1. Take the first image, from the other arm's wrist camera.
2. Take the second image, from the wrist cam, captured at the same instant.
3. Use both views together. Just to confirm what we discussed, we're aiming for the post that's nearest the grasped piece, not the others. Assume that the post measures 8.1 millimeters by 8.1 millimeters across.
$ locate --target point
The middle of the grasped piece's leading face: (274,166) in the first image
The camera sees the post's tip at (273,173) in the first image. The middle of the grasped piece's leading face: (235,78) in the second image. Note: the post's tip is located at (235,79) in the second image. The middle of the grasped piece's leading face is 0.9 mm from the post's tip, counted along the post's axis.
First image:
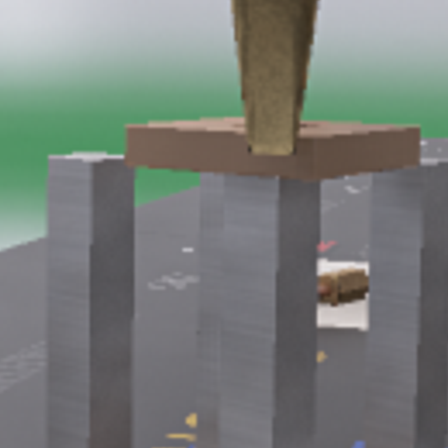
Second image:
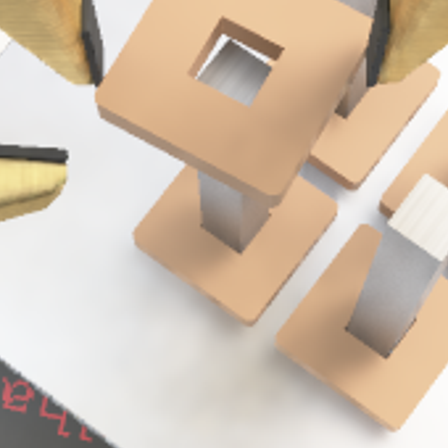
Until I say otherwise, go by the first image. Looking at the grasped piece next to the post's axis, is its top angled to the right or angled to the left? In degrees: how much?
left, 0.1°
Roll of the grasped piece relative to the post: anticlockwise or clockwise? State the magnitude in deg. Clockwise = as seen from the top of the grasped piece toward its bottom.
anticlockwise, 7.4°
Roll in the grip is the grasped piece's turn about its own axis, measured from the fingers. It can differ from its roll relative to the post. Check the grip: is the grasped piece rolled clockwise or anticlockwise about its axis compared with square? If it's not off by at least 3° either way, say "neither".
clockwise
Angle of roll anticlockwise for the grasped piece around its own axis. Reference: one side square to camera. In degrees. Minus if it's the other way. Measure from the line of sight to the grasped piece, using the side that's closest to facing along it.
-30.8
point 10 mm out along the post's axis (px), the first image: (274,88)
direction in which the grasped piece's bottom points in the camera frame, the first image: [-0.02, 0.99, 0.12]
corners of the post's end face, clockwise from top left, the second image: (229,37), (280,73), (242,122), (190,86)
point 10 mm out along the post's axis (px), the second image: (235,43)
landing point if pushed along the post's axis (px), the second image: (235,81)
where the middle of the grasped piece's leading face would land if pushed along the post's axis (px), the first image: (274,173)
